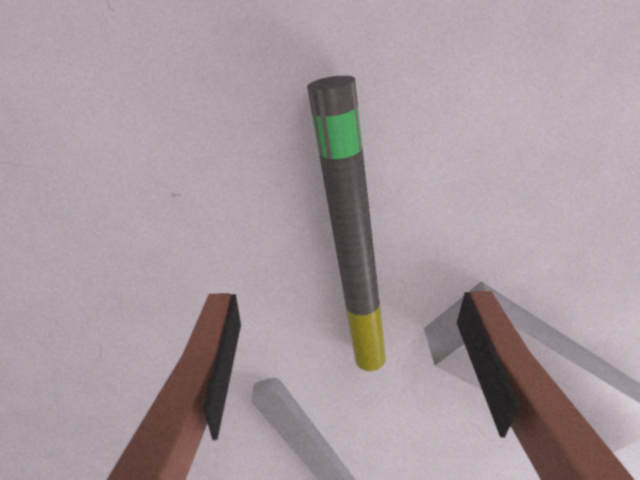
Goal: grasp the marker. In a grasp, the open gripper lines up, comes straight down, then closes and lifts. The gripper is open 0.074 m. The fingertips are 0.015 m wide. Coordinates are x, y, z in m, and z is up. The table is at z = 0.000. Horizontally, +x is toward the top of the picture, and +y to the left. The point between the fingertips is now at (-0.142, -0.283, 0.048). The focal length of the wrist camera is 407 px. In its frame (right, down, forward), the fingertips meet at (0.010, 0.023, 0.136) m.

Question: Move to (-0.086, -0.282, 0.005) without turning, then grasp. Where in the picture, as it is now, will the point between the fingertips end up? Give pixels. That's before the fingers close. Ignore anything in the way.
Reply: (346, 102)

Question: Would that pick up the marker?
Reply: Yes
